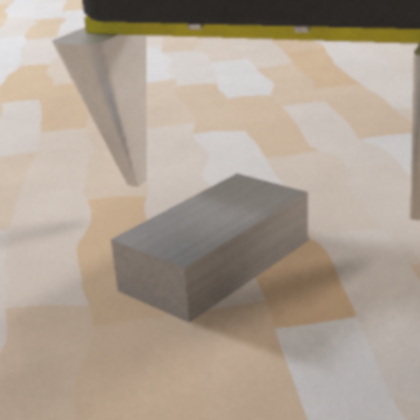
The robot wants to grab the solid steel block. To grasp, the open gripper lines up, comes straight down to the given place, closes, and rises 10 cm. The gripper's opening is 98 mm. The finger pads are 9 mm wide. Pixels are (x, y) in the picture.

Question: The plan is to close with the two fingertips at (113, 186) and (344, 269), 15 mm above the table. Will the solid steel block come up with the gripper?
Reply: Yes.
